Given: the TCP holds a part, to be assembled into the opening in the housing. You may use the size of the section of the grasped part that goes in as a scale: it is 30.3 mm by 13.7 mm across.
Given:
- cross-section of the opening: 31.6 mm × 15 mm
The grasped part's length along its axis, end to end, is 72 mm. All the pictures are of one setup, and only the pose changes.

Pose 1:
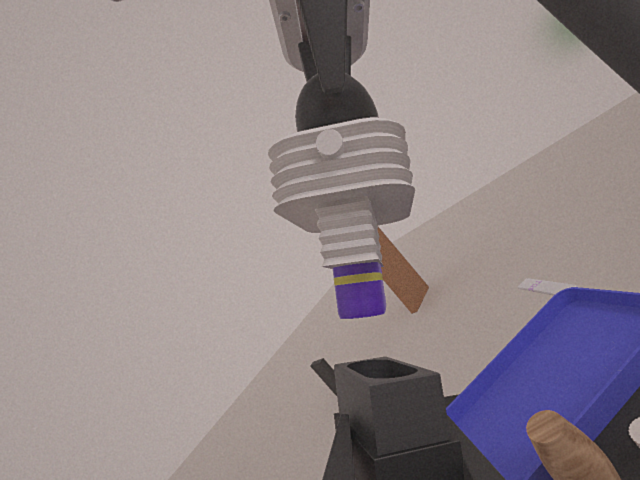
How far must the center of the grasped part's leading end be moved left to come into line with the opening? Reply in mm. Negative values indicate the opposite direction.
-2.3
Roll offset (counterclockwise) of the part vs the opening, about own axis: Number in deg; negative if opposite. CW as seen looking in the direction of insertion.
-24.2
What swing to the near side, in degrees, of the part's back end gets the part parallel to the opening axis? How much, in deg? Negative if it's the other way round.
-2.1
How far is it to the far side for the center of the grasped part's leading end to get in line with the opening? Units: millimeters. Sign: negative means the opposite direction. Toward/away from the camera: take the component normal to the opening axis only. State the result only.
-1.5
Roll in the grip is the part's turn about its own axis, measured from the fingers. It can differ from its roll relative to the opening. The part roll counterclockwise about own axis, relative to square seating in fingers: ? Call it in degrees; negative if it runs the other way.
-7.9
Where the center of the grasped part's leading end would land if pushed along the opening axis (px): x=371, y=367

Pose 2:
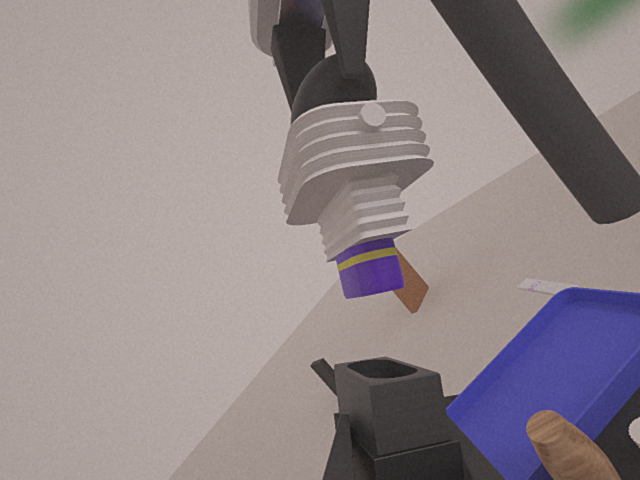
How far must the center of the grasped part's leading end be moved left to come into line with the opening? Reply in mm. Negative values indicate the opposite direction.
1.1
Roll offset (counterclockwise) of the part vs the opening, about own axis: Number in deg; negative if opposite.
0.0
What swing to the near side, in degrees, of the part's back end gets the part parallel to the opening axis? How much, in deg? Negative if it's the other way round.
-2.3
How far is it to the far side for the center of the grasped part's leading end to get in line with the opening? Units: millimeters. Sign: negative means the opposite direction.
-2.2
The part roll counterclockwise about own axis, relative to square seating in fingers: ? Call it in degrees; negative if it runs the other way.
0.0
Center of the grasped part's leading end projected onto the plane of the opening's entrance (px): x=382, y=365

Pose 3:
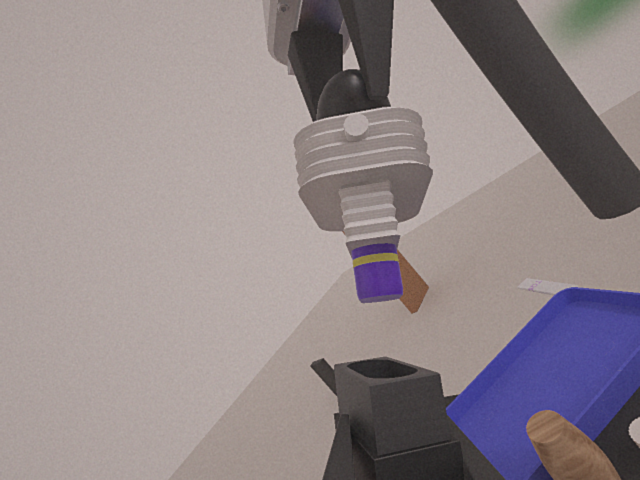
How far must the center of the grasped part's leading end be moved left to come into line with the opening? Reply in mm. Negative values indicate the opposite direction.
3.2
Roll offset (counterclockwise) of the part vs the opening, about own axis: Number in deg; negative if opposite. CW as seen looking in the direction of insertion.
-20.8
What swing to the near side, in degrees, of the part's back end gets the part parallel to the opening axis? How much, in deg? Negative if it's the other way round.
3.7
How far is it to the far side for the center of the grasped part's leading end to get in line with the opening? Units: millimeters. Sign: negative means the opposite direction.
-3.7
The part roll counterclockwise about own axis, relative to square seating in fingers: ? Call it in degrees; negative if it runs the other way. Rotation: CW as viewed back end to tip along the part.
-20.8
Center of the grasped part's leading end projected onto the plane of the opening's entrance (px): x=389, y=364

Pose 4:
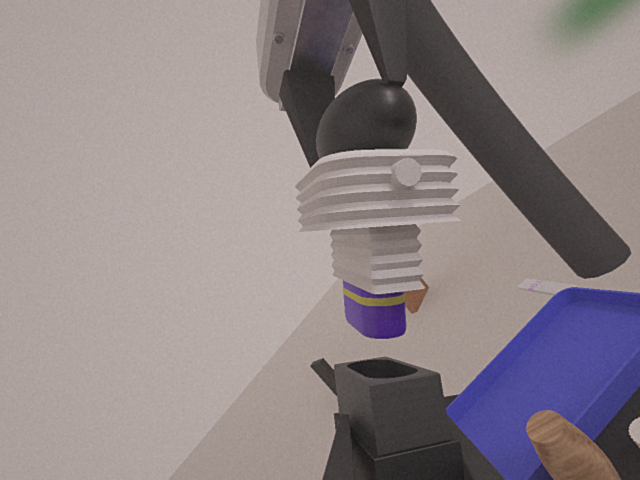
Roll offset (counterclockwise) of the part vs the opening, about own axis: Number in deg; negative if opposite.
-0.6
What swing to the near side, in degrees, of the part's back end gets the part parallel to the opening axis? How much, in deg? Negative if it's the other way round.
-11.9
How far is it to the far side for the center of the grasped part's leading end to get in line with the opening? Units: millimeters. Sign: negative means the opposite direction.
-6.7
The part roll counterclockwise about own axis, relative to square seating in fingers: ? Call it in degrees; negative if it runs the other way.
-6.2
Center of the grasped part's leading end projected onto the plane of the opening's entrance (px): x=378, y=363

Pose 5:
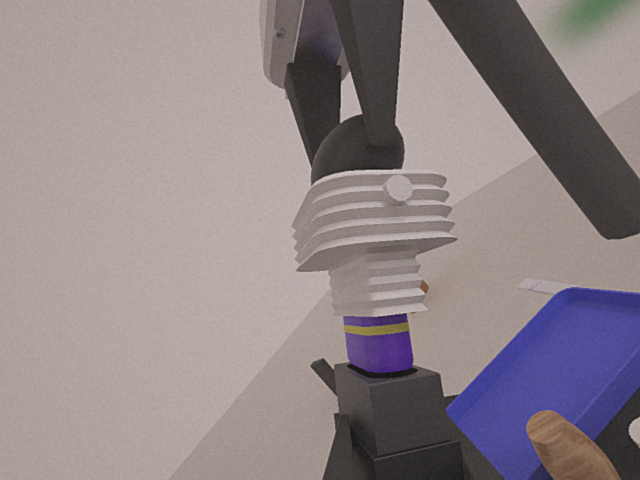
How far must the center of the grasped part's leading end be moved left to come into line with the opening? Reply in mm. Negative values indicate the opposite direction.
0.0
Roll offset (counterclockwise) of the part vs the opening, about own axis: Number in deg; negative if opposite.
0.0
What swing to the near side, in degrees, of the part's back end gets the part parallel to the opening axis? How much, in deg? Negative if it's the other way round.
0.0
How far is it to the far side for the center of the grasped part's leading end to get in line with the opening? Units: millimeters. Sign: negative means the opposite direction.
0.0
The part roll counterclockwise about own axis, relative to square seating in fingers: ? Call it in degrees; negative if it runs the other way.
0.0
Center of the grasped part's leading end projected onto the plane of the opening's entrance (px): x=379, y=367

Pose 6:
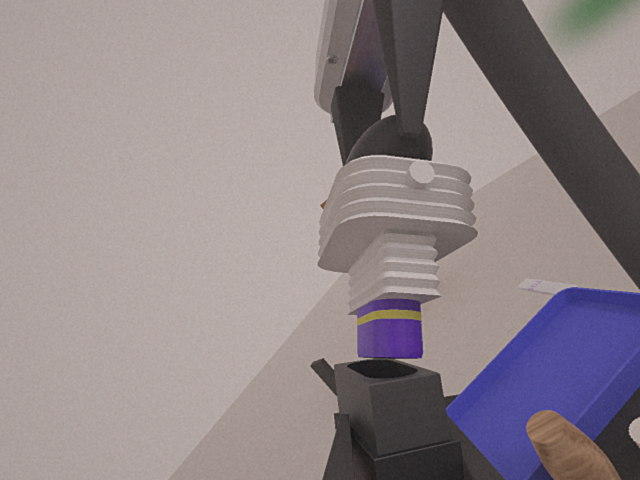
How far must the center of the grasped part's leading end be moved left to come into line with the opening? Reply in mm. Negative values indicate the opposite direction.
2.8
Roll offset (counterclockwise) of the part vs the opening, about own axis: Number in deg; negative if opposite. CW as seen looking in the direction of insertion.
-3.3
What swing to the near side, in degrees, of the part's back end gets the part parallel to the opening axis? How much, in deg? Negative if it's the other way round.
9.9
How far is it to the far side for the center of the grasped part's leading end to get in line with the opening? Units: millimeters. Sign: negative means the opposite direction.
2.8
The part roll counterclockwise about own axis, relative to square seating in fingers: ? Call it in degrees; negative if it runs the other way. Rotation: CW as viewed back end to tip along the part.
0.0
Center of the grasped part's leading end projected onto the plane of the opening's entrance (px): x=388, y=368

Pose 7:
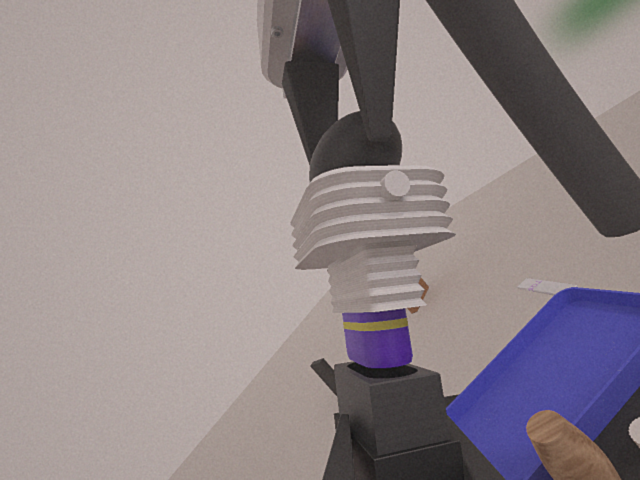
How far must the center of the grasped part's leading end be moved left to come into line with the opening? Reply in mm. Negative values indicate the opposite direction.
0.0
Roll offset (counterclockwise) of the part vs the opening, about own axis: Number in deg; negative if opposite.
0.0
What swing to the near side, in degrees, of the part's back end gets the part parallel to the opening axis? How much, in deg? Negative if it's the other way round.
0.1
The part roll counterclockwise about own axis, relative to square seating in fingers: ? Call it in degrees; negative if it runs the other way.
0.0
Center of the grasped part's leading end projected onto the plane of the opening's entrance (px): x=379, y=367

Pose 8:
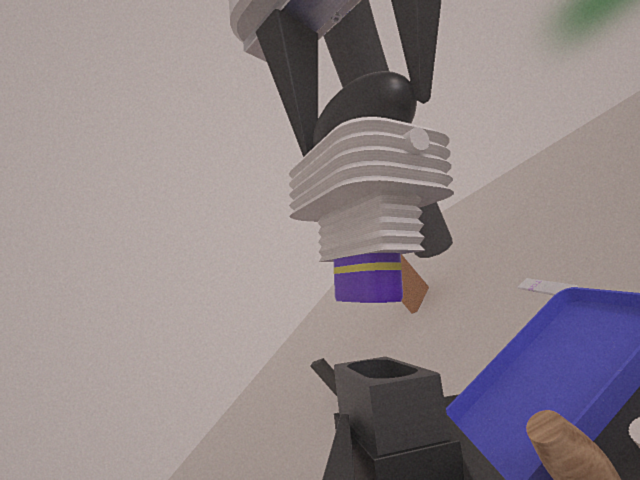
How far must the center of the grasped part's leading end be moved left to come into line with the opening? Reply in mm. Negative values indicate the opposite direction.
-1.2
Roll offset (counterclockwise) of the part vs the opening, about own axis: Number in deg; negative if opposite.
12.6
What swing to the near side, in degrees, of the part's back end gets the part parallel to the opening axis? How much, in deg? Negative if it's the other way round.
-2.4
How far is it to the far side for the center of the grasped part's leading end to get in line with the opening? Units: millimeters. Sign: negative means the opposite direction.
-8.0
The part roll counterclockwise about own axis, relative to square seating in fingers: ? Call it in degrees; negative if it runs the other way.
-17.3
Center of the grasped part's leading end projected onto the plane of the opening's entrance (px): x=374, y=363
